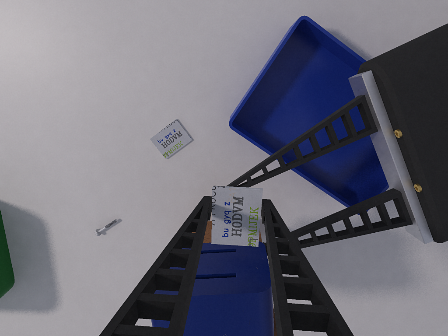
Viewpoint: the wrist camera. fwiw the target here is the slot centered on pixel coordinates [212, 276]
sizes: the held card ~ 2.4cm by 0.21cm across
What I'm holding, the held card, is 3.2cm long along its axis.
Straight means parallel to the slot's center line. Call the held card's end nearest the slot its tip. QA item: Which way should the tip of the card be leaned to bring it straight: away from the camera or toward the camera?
The tip should be leaned 5° toward the camera.

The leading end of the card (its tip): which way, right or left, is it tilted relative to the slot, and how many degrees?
Left, 6°

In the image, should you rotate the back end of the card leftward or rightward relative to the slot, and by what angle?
Leftward, 6°

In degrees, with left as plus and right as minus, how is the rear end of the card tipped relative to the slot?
-6°

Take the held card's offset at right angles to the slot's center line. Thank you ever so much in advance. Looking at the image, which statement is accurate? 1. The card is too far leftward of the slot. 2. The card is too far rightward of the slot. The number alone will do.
2
